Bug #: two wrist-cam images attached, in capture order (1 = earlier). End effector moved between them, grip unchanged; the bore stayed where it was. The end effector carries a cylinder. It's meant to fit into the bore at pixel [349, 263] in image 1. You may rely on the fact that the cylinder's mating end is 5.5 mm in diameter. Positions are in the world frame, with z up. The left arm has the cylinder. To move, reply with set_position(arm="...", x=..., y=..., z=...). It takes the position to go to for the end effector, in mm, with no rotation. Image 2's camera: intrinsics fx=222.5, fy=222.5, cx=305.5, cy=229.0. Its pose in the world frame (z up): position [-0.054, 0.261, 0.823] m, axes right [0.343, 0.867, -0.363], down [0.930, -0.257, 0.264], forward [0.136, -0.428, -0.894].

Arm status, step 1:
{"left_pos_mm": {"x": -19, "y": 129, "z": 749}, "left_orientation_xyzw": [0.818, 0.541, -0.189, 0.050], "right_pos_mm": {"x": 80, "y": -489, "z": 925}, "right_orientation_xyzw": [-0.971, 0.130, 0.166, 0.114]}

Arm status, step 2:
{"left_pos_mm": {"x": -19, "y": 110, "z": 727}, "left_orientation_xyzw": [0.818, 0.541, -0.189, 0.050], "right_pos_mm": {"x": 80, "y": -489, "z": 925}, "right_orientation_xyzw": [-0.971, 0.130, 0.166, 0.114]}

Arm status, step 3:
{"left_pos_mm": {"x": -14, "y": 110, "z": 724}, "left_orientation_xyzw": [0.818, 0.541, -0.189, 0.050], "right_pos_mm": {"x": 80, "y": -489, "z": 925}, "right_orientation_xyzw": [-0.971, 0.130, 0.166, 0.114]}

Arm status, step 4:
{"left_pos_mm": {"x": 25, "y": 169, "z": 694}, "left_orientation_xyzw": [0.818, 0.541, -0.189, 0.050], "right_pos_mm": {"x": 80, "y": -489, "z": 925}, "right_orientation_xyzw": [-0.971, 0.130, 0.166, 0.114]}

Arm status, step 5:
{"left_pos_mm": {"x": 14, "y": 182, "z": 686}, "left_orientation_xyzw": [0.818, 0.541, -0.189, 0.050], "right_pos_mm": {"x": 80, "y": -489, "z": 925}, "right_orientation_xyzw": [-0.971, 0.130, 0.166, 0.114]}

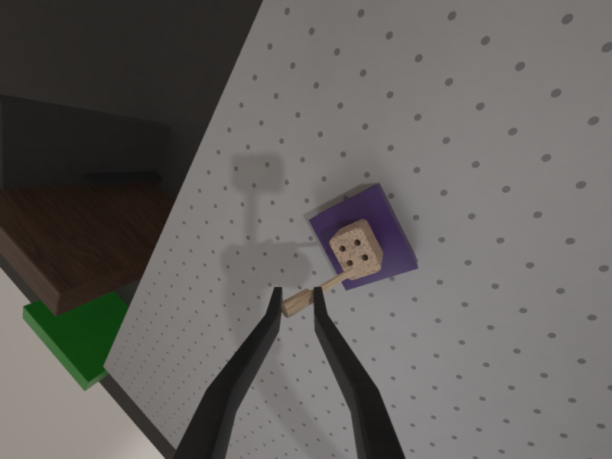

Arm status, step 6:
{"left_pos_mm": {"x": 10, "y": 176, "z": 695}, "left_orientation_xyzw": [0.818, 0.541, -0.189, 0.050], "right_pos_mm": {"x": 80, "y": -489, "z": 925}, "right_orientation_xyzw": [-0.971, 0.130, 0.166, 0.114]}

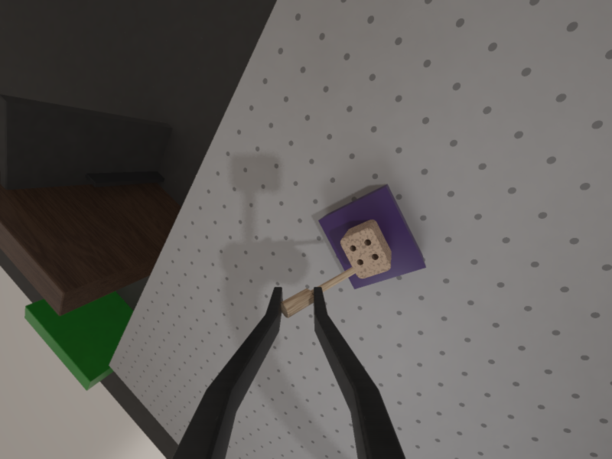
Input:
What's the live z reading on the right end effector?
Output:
925 mm
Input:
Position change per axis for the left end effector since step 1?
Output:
{"x": 29, "y": 47, "z": -54}
